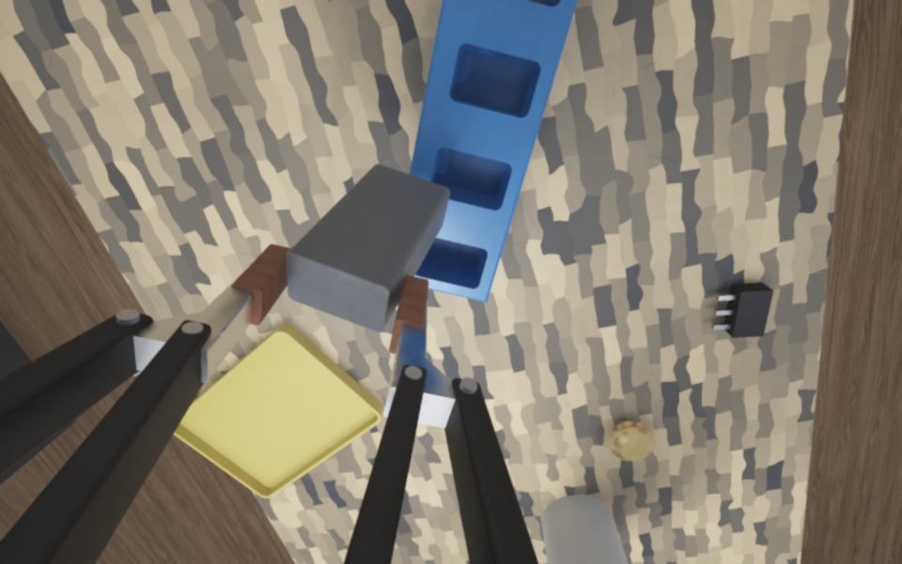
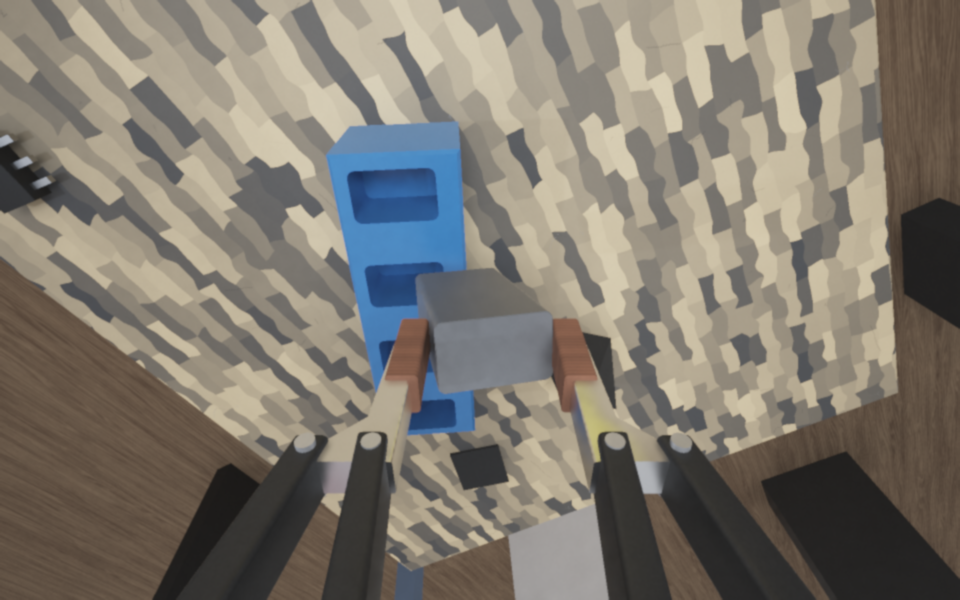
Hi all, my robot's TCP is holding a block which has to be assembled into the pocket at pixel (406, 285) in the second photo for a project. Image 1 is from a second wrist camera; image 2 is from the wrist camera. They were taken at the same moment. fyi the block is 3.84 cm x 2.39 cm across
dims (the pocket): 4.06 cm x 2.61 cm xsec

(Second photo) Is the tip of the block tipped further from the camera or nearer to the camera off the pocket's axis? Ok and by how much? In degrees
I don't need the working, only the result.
Further, 19°

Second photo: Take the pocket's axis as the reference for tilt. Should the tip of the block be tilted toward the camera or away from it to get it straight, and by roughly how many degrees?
Toward the camera, 19°

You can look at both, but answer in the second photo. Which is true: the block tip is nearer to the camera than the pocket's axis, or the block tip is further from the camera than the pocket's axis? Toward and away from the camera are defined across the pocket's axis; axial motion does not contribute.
Nearer

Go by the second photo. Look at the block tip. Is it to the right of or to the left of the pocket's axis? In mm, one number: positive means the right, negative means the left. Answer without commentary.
26
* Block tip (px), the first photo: (409, 196)
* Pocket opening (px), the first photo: (470, 179)
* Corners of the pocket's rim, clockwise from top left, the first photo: (438, 146), (513, 164), (500, 212), (427, 194)
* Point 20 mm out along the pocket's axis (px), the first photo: (469, 188)
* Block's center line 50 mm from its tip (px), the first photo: (363, 257)
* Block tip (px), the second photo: (458, 295)
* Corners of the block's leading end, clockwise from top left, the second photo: (414, 274), (496, 267), (498, 315), (418, 324)
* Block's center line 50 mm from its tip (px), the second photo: (480, 329)
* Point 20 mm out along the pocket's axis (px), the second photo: (402, 306)
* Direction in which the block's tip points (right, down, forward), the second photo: [-0.22, -0.23, 0.95]
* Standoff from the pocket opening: 27 mm
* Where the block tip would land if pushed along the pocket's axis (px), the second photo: (457, 267)
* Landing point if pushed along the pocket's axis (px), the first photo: (416, 184)

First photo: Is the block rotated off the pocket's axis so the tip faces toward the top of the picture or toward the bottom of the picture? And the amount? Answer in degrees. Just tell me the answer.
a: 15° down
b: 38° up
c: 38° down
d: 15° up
d

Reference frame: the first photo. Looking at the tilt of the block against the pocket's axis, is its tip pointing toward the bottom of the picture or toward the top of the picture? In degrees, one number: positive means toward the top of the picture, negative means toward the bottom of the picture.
15
